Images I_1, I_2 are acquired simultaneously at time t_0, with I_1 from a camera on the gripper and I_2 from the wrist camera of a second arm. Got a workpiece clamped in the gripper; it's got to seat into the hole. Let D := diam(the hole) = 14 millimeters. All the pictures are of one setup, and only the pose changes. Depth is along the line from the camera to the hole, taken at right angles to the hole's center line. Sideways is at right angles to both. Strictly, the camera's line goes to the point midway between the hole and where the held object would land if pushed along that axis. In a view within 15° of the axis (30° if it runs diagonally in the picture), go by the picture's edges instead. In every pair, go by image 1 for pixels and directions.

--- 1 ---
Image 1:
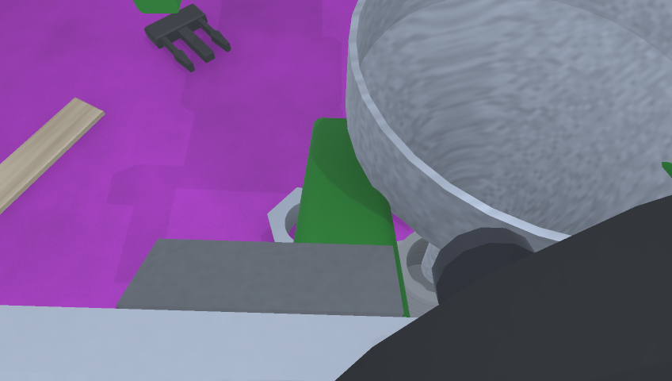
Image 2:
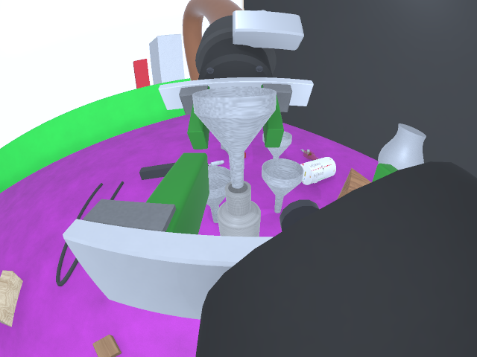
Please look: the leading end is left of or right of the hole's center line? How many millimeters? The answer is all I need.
Right, 1.1 mm
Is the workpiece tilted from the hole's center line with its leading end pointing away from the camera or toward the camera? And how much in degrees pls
0°
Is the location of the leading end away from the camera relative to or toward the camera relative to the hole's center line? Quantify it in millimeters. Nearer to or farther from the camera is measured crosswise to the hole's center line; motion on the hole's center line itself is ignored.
Toward, 1.1 mm
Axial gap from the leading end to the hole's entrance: 0.9 mm

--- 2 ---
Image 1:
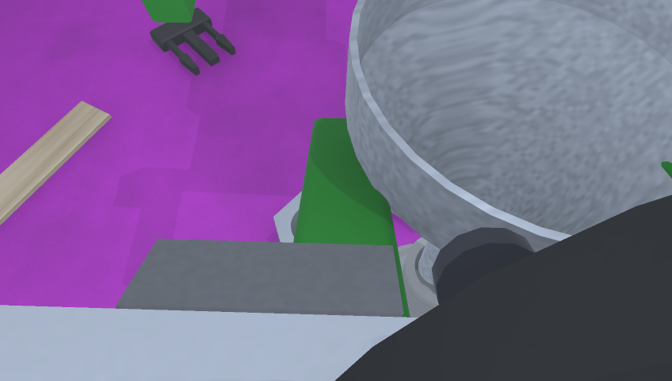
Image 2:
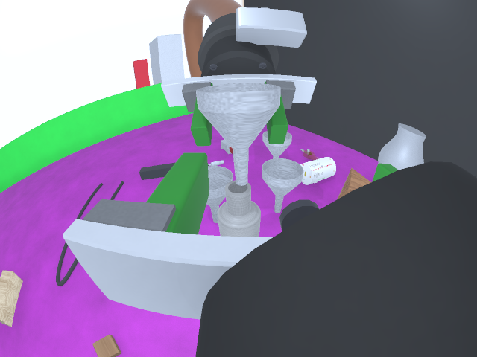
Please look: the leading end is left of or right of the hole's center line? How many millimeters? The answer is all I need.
Left, 1.6 mm
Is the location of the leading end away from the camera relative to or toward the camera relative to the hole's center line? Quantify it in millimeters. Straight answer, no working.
Toward, 2.6 mm
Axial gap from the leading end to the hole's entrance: 3.3 mm

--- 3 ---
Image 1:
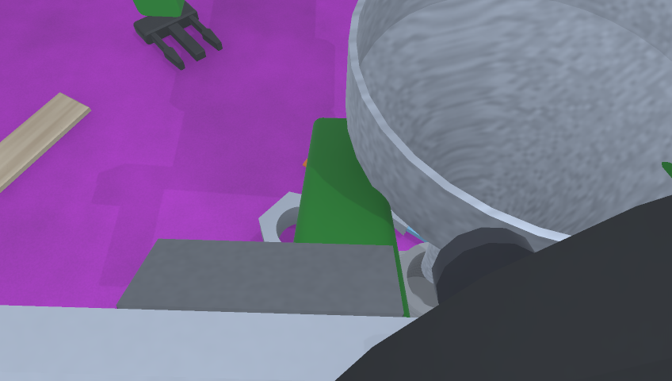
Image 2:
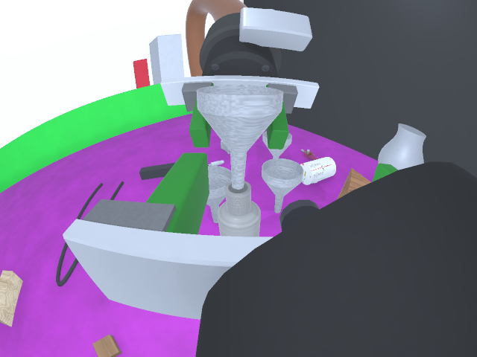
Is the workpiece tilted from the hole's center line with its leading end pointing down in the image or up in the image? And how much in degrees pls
0°
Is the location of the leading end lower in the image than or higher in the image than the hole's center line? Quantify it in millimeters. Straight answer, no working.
Higher, 1.6 mm
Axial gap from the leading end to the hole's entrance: 2.4 mm
